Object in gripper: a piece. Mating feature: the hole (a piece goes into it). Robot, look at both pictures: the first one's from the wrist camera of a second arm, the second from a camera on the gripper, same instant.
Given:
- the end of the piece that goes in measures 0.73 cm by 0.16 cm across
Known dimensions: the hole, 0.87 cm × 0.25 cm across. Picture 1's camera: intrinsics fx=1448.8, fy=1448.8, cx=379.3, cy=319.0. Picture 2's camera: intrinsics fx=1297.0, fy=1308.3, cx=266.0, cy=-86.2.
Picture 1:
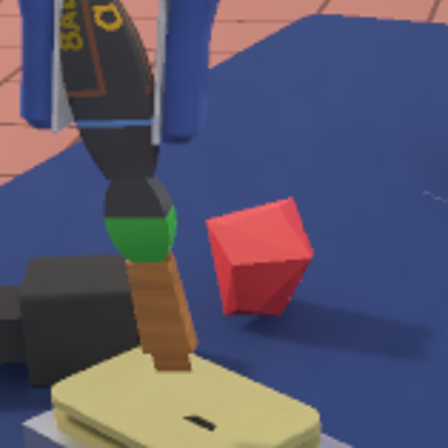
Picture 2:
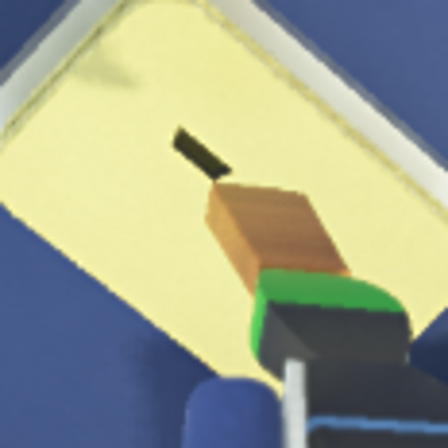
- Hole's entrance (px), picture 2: (199, 156)

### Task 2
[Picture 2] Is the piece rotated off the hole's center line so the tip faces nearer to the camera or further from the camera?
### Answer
Further

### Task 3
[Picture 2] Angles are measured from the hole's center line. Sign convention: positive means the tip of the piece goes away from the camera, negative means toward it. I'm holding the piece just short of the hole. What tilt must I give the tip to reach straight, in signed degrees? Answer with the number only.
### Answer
-6.5
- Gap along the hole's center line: 12.2 mm

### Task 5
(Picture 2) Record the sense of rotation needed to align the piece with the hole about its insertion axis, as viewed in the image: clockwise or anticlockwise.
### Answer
clockwise

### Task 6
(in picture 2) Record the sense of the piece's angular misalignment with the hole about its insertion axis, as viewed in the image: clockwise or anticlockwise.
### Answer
anticlockwise
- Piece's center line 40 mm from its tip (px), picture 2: (352, 369)
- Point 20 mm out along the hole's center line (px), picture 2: (211, 244)
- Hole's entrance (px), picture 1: (201, 422)

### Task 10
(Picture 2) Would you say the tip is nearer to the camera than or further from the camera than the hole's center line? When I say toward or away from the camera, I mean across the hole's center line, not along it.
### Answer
Nearer

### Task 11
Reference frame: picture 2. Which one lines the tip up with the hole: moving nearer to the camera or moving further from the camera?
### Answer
Further
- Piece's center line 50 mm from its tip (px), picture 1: (120, 131)

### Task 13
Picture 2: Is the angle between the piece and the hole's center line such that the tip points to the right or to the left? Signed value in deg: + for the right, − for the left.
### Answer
-7.0

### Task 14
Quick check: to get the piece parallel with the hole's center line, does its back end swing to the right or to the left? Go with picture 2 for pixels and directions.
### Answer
Left
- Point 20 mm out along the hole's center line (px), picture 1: (194, 329)
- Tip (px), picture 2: (246, 191)
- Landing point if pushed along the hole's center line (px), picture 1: (179, 426)
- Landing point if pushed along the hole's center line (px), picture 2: (235, 142)
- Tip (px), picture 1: (175, 370)
